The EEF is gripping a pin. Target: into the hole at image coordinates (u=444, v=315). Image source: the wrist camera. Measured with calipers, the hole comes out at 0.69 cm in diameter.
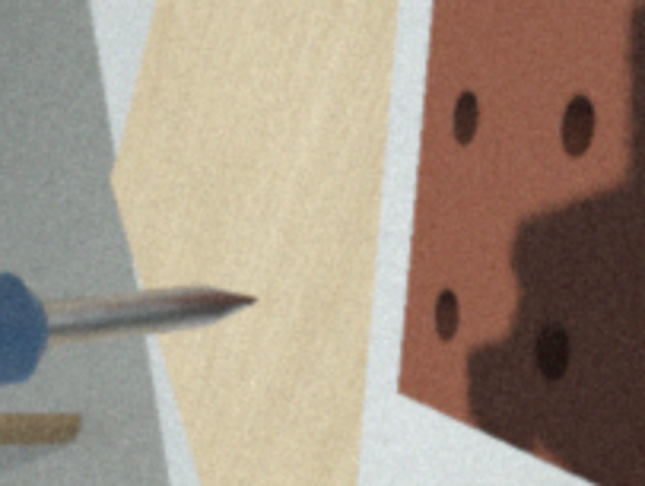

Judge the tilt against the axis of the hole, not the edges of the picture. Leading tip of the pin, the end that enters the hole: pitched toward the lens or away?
Away
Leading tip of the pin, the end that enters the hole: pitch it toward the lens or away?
Toward the lens
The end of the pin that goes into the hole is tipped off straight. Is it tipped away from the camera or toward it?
away
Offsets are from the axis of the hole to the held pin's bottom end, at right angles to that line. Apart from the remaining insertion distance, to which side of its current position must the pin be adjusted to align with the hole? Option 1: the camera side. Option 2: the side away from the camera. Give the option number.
2
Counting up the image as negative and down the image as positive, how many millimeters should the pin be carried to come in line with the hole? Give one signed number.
+1.3 mm
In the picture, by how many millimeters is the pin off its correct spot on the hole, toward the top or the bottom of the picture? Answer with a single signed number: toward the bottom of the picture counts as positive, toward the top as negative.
-1.3 mm
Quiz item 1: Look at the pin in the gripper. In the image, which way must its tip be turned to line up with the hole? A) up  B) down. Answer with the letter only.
B
